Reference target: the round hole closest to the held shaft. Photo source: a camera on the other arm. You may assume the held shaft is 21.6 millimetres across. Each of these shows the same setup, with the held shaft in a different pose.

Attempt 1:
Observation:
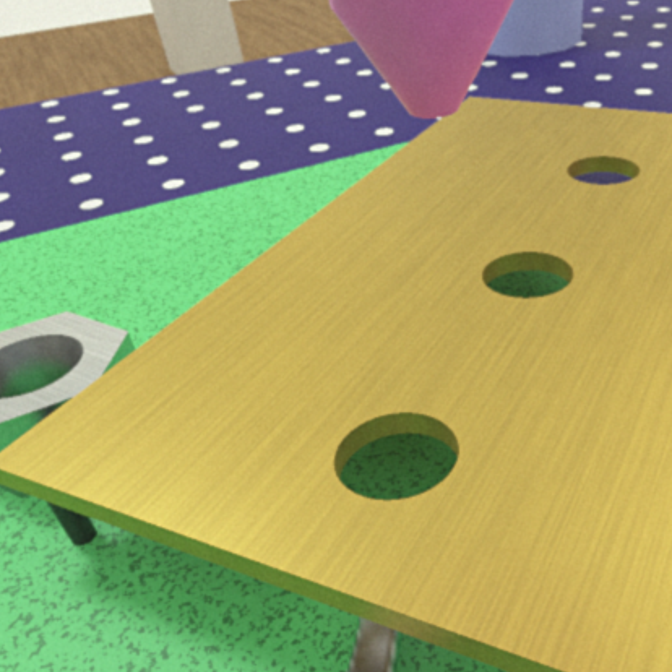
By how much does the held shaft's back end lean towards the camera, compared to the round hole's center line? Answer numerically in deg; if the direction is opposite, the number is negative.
2
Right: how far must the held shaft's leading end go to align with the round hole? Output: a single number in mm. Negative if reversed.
-12.3

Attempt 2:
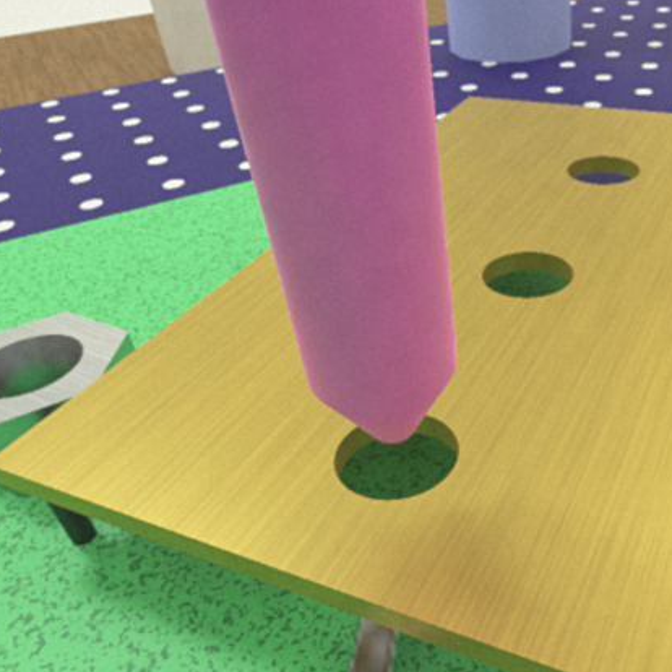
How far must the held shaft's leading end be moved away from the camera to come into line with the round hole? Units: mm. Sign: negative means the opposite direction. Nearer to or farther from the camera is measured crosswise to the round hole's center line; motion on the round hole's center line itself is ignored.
9.6
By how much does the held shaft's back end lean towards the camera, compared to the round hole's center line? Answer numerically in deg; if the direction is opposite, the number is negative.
2
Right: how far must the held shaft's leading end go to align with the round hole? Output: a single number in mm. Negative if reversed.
-0.3

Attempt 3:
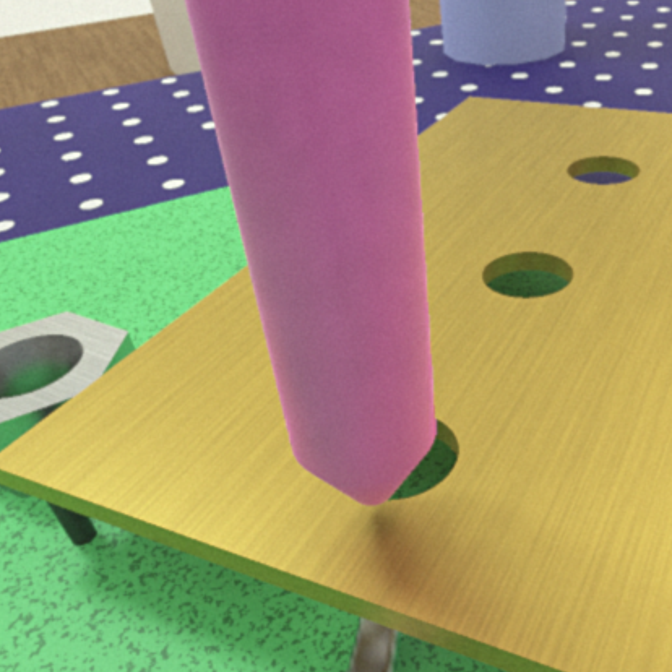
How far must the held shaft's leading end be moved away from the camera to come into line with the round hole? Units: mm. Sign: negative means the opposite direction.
11.7
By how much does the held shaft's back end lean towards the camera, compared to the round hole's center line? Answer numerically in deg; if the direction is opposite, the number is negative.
1
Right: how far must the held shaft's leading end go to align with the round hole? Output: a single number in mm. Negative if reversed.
5.1
